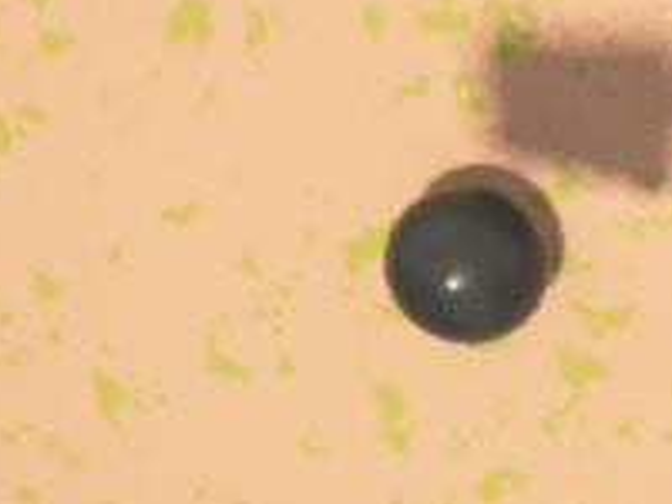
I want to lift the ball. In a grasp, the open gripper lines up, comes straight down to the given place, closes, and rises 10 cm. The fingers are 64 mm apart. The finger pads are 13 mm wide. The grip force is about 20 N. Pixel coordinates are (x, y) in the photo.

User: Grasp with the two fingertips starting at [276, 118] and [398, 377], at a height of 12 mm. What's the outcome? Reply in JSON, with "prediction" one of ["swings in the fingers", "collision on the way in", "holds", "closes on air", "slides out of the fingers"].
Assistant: {"prediction": "closes on air"}
